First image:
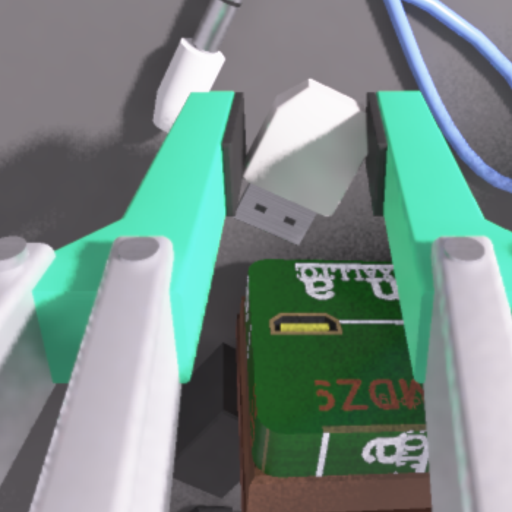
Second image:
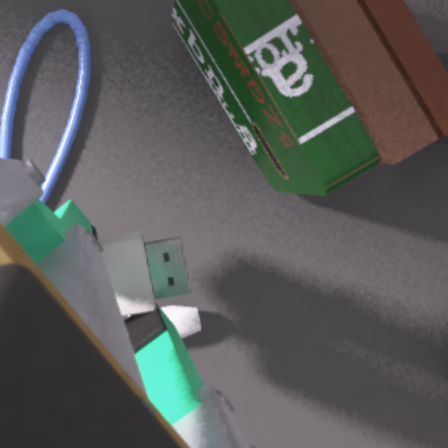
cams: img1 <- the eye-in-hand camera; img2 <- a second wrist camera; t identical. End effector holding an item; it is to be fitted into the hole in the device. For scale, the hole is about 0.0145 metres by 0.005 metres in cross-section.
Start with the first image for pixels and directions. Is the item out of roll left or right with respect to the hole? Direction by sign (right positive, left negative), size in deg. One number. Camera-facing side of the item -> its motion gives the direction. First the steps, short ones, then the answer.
Across its tip, its midline runs from [233, 212] to [297, 240]
Matched to the hole, that would run from [233, 214] to [297, 238]
So it's rolled about 7° left
So: -7
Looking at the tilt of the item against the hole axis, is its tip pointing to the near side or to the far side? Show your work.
If it were straight, the item would be seen about 56° from end-on
It's seen about 63° from end-on
Its back end leans 63 - 56 = 7° to the far side, so its tip points to the near side
So: Near side
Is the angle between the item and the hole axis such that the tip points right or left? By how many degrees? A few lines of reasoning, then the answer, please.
Tip at [266, 226]
30 mm back along its center line: [337, 96]
If it were straight, that would be at [281, 84]
The difference has a component of 56.7 px right
At about 5.55 px/mm, that's 56.7 / 5.55 = 10.2 mm
Its back end leans asin(10.2 / 30) = 20° that way, so its tip points left
So: Left, 20°
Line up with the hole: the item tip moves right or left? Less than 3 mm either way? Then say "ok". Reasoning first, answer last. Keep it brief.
Tip at [266, 226], hole at [305, 323]
Gap along the axis ≈ 31.8 mm
Pushed straight in, it lands at [252, 350]
Its miss has a component of 48.6 px left
Scale that way ≈ 4.49 px/mm
Offset = 48.6 / 4.49 = 10.8 mm
So: Right
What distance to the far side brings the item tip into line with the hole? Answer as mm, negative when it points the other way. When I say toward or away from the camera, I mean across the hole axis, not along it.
10.4
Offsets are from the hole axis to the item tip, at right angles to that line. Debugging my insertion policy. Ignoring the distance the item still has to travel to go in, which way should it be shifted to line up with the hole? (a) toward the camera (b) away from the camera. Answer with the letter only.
b
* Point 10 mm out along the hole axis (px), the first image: [310, 288]
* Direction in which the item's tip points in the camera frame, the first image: [-0.45, 0.85, 0.28]
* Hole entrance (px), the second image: [268, 150]
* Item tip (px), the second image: [185, 263]
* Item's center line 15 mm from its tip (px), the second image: [125, 274]
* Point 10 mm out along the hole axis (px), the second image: [233, 172]
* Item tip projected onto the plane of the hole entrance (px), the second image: [304, 194]
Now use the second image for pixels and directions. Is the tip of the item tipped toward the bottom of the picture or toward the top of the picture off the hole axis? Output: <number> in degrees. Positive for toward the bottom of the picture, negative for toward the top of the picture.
21
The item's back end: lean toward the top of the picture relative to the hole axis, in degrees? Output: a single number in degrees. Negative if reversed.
21
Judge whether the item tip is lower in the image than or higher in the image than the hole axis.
Lower
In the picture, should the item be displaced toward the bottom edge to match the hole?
No
